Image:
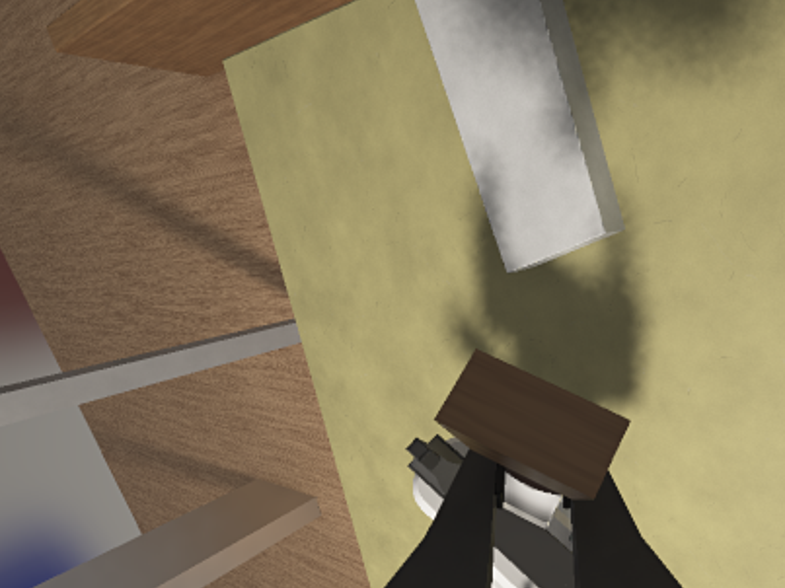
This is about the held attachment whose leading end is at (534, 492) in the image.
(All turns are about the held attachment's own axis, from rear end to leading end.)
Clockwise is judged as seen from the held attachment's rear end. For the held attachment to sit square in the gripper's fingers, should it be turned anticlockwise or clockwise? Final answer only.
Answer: Anticlockwise
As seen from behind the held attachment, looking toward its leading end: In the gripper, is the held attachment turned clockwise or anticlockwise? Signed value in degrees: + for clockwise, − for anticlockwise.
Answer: 27
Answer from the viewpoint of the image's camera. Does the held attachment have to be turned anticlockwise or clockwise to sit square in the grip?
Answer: Anticlockwise
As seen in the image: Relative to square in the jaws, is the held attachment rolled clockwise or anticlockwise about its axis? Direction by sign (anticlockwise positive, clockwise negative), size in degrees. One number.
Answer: -27
